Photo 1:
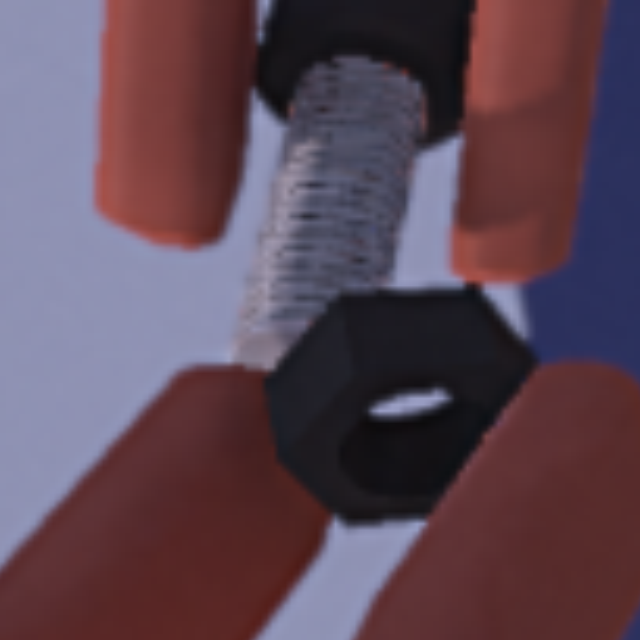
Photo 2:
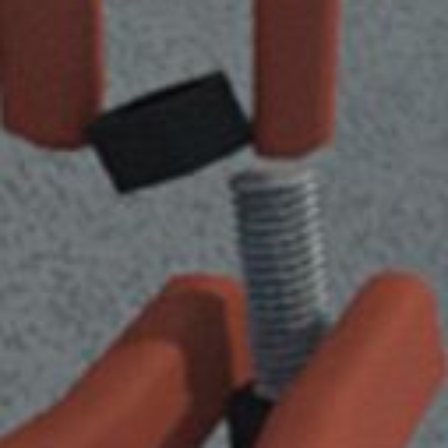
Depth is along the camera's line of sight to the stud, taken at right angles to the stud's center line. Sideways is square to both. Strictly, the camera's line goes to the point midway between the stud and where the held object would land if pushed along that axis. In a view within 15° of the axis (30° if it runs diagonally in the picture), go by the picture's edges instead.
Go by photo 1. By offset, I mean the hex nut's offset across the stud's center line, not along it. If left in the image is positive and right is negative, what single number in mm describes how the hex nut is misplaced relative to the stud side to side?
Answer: -4.0 mm
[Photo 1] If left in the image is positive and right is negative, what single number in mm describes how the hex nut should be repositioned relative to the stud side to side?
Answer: +4.0 mm
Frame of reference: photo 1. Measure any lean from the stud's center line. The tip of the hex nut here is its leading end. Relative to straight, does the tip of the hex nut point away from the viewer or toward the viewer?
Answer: away
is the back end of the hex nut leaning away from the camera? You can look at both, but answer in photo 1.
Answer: no
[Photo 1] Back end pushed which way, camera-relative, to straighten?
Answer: Away from the camera.
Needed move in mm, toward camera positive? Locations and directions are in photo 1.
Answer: -3.5 mm
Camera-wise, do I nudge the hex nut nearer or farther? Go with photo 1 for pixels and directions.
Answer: farther
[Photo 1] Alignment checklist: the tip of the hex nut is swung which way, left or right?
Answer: left
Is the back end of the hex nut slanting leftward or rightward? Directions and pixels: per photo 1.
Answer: It slants rightward.
